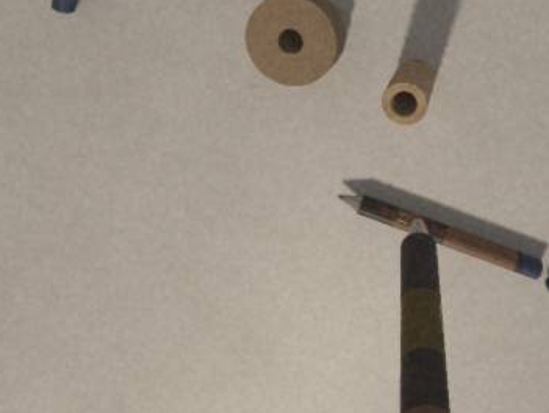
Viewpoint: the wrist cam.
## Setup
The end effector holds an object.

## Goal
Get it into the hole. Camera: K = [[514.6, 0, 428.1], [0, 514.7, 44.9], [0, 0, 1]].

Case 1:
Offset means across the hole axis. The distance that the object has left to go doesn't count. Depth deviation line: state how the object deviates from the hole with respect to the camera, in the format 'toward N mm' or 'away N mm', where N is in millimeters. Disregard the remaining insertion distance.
away 5.8 mm
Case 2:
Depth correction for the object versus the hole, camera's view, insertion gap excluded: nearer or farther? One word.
nearer
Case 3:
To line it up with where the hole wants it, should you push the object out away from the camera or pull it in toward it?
Pull in
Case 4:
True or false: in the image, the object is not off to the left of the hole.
True
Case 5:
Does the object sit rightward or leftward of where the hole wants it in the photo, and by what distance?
Rightward, 14.6 mm
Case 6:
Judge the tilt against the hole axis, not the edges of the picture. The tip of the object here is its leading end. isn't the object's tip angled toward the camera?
yes
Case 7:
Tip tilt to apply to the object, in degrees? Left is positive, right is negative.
-10°
